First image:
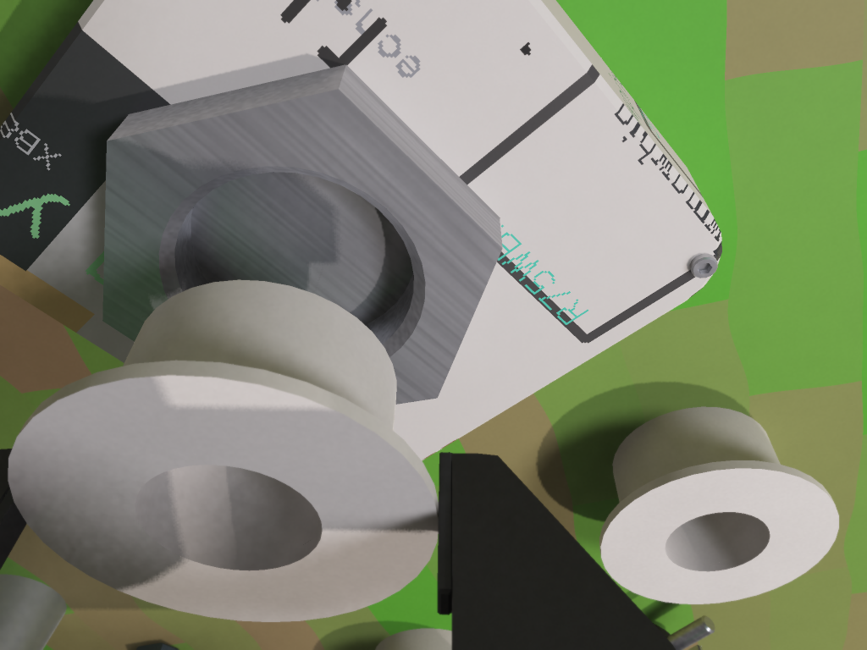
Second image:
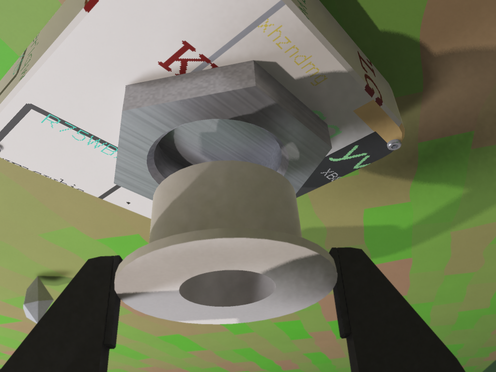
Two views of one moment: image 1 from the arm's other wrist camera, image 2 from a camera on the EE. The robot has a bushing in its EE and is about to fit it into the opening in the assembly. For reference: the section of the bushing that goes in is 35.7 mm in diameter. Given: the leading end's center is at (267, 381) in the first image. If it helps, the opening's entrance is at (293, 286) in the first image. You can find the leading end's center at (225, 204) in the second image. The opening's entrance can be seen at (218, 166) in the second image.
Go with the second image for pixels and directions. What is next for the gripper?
Swing the bushing's tail end 2° away from the camera, pivoting on its leading end. Shift the bushing 1.5 mm left and 5.0 mm away from the camera. Then guide it straight in.
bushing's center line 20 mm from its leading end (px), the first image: (234, 504)
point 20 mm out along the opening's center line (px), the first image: (267, 378)
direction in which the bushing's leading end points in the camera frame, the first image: [0.03, -0.66, 0.75]
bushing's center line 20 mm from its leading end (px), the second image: (227, 279)
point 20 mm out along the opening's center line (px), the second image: (219, 230)
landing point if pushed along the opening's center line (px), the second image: (224, 155)
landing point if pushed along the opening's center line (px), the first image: (287, 312)
